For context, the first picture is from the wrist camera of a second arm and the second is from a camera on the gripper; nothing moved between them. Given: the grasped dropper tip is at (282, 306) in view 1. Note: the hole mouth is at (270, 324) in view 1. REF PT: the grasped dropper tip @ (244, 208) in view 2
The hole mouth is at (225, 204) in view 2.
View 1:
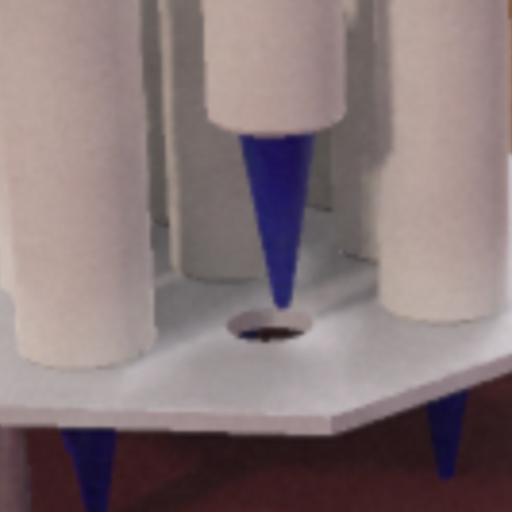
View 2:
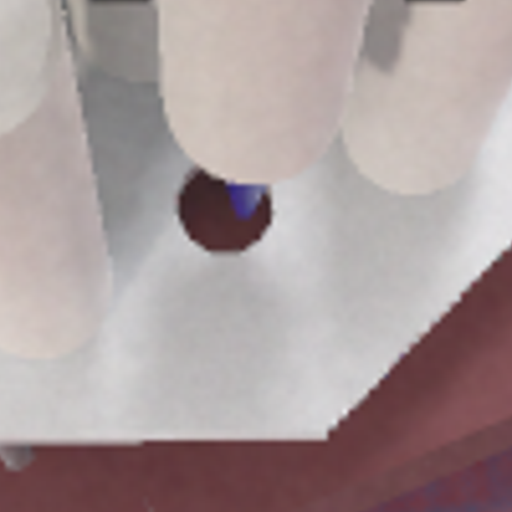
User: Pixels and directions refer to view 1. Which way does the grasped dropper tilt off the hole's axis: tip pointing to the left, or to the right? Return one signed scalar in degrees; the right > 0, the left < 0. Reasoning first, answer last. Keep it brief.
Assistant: Tip at (282, 306)
30 mm back along its center line: (276, 111)
If it were straight, that would be at (276, 111)
The difference has a component of 0.0 px to the right
At about 6.96 px/mm, that's 0.0 / 6.96 = 0.0 mm
Its top leans asin(0.0 / 30) = 0° that way
=> 0
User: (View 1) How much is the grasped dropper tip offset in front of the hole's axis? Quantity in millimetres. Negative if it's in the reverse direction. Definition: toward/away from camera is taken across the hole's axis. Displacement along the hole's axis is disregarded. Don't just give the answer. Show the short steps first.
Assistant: View 1: tip at (282, 306), hole at (270, 324)
View 2: tip at (244, 208), hole at (225, 204)
Let g be the gap along the axis, d the offset away from view 1's camera, and s the offset to the right in view 1
s ≈ 2.0 mm
In view 1 it looks 2.5 mm out along the axis: 0.93 g + 0.37 d = 2.5
In view 2 it looks -0.4 mm out along the axis: 0.39 g + 0.9 d + 0.22 s = -0.4
Solving: g = 3.7 mm, d = -2.5 mm
=> 2.5
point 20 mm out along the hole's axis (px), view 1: (265, 197)
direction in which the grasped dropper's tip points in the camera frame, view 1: [0.02, 0.97, 0.24]
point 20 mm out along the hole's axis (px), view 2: (229, 131)
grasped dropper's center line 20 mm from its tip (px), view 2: (251, 134)
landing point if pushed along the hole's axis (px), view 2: (243, 221)
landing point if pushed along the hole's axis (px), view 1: (283, 330)
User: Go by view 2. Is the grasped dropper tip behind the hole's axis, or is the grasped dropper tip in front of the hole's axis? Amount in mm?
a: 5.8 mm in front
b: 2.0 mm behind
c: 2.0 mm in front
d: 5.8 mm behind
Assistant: c
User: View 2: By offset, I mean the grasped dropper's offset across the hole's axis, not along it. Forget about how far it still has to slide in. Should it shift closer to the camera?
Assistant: No
